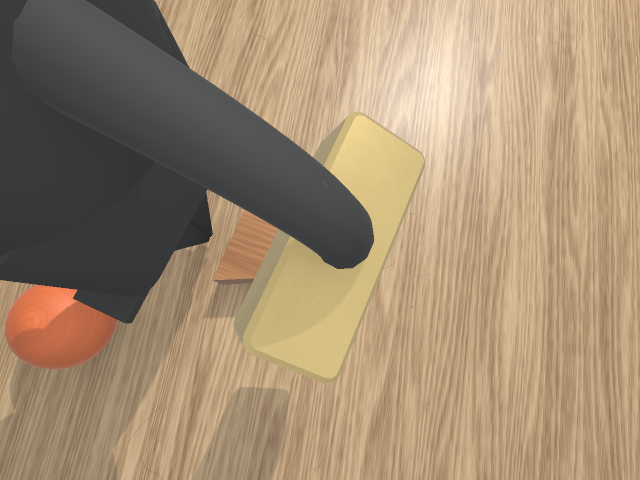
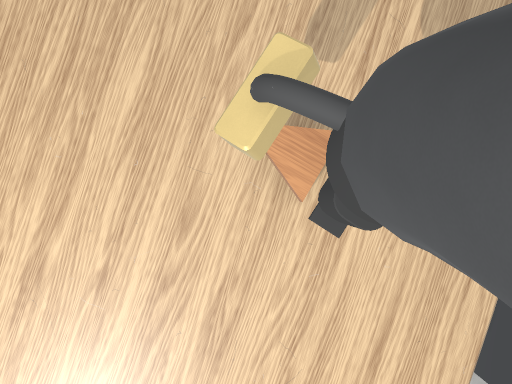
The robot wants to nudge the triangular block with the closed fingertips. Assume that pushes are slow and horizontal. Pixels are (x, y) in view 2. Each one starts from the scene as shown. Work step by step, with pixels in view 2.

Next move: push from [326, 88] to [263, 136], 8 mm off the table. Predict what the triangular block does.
Center of mass: [295, 152]
Looking along the push, its line passes 24 mm right of the center of mass.
Pushing on the right turns it counterclockwise.
Answer: It slides, and turns counterclockwise by about 25° (seen from above).

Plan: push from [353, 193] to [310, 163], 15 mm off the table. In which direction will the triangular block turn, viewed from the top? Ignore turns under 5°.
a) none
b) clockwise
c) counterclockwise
Center of mass: [295, 152]
The line of the push goes through the center of mass.
That leaves almost no lever to turn it.
Answer: a
